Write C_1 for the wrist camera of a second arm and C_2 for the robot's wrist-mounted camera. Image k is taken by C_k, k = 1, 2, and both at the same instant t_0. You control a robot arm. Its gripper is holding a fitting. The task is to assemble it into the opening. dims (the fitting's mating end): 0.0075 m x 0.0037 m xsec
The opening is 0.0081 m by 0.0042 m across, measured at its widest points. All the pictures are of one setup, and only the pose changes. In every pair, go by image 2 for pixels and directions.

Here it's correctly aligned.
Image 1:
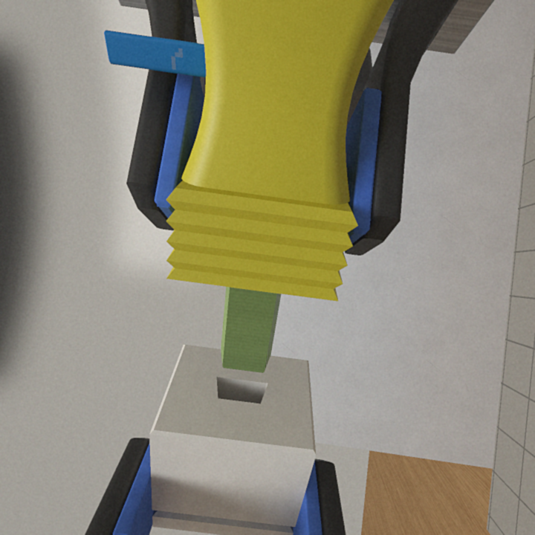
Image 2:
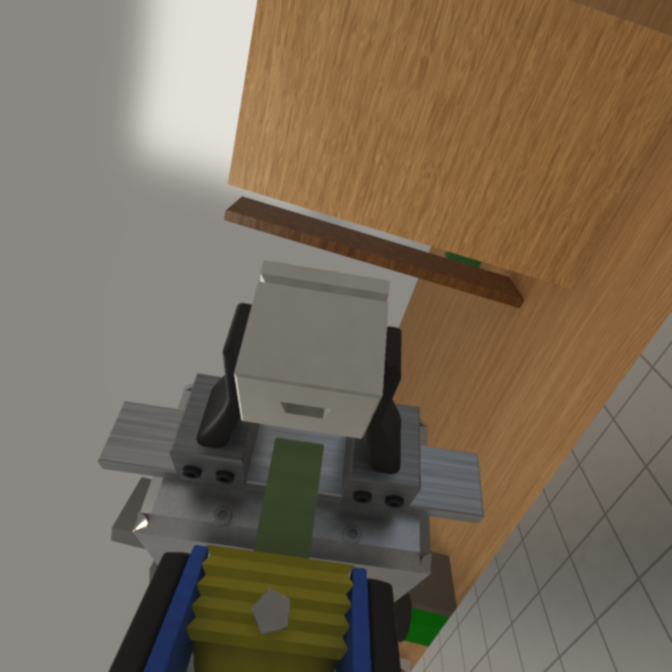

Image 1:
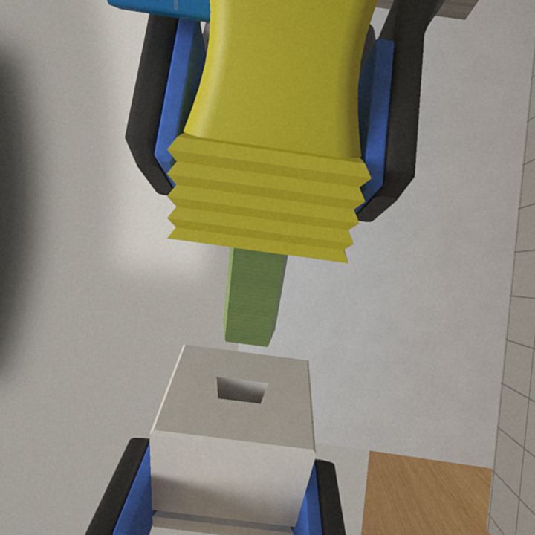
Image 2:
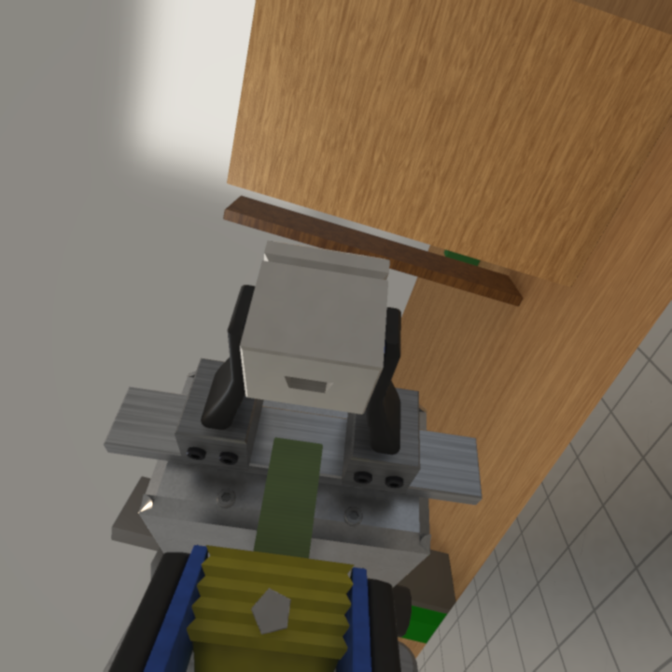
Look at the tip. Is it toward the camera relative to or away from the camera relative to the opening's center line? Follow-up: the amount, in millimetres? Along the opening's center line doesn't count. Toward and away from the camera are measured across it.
0 mm
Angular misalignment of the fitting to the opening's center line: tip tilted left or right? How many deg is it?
0.2° left
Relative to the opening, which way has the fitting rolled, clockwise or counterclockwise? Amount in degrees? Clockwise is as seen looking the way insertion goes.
0.0°
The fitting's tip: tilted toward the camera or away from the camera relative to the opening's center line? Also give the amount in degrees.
0.0°
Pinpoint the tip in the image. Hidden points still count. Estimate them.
[298, 444]
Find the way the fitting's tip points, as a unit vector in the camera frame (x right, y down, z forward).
[0.11, -0.84, 0.54]
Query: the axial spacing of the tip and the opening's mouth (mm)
10
